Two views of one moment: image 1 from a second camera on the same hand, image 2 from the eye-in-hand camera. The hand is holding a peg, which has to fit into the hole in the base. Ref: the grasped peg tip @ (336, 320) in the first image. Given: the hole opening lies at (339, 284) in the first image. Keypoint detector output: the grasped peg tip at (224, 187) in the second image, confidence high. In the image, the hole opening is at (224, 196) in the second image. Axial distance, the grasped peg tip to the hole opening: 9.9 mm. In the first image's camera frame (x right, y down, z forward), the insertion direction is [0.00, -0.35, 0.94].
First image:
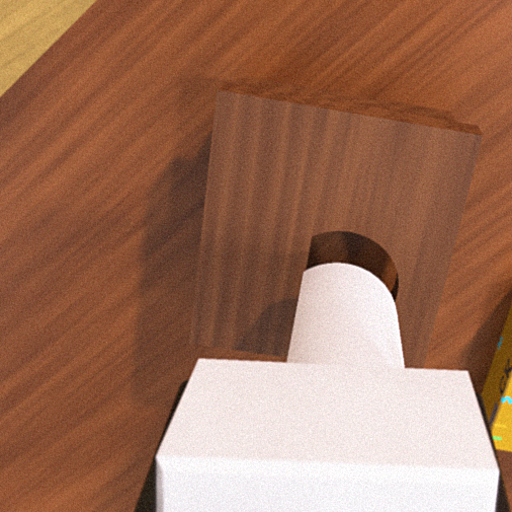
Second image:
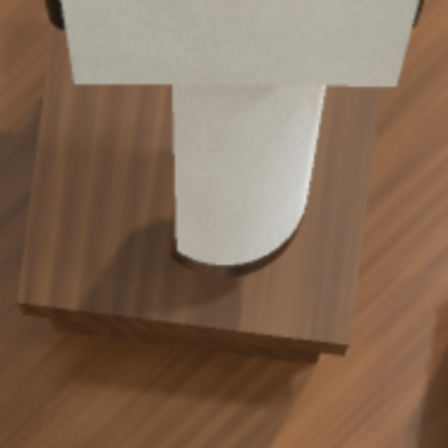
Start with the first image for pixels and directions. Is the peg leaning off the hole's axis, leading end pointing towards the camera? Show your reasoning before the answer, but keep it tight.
If it were straight, the peg would be seen about 34° from end-on
It's seen about 26° from end-on
Its rear end leans 34 - 26 = 8° towards the camera, so its leading end points away from the camera
Answer: No
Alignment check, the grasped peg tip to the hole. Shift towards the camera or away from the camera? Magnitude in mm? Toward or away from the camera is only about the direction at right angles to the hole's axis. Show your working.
The first image: leading end at (336, 320), hole at (339, 284)
The second image: leading end at (224, 187), hole at (224, 196)
Let g be the gap along the axis, d the offset away from the first image's camera, and s the offset to the right in the first image
s ≈ -0.2 mm
In the first image it looks 7.5 mm out along the axis: 0.52 g + 0.85 d = 7.5
In the second image it looks 1.2 mm out along the axis: 0.38 g - 0.92 d + 0.05 s = 1.2
Solving: g = 9.9 mm, d = 2.8 mm
Answer: Towards, 2.8 mm
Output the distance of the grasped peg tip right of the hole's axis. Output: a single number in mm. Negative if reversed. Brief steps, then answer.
Leading end at (336, 320), hole at (339, 284)
Gap along the axis ≈ 9.9 mm
Pushed straight in, it lands at (337, 294)
Its miss has a component of 0.8 px left
Scale that way ≈ 4.47 px/mm
Offset = 0.8 / 4.47 = 0.2 mm
Answer: -0.2
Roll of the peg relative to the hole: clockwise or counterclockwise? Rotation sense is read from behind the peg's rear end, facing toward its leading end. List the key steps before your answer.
Across its leading end, its midline runs from (288, 318) to (383, 322)
Matched to the hole, that would run from (289, 313) to (383, 328)
So it's rolled about 7° counterclockwise
Answer: Counterclockwise
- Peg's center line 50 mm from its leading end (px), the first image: (327, 481)
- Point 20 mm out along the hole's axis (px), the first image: (336, 339)
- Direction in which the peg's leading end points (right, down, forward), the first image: [-0.01, -0.21, 0.98]
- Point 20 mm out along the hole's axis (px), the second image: (227, 140)
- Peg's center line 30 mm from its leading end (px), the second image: (230, 58)
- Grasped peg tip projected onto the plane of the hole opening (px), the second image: (223, 212)
